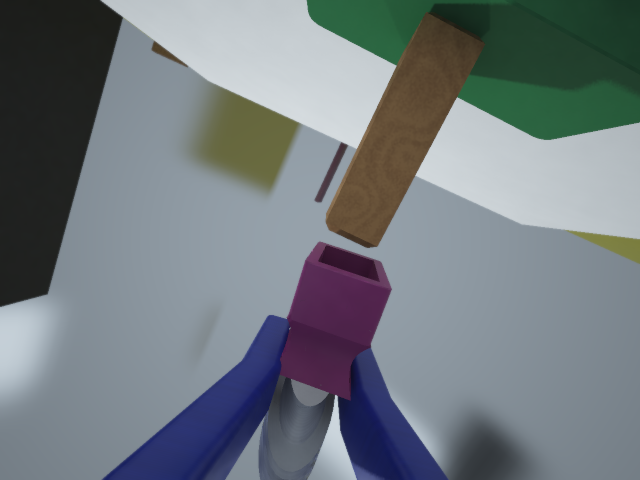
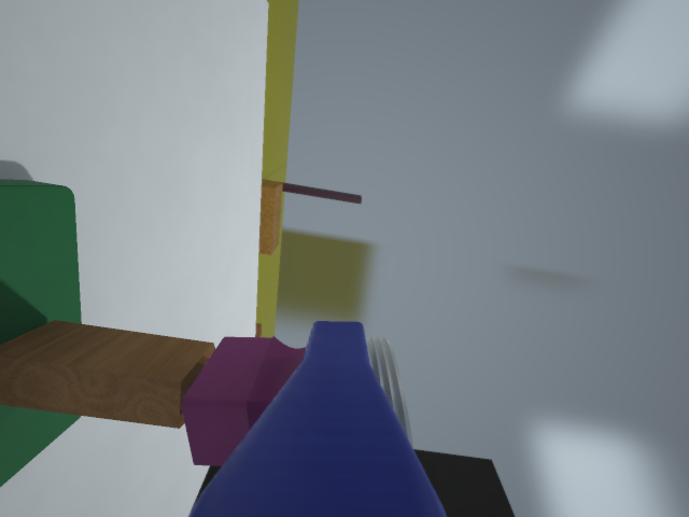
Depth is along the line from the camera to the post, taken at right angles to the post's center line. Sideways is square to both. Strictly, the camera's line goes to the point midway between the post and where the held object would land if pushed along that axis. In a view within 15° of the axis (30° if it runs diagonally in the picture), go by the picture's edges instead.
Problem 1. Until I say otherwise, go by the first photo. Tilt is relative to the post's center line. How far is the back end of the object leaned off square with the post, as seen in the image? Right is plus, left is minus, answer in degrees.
8°
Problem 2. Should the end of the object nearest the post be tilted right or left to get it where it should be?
right
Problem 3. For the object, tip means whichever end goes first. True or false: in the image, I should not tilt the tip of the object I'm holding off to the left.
True
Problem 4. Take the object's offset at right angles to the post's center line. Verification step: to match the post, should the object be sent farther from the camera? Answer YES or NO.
YES
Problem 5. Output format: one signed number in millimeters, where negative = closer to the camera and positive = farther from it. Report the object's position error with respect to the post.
-8.0
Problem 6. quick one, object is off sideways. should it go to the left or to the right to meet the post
to the left
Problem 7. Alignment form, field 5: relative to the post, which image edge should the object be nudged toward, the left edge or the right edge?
Left edge
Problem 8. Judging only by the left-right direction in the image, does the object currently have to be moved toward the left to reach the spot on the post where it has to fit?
Yes
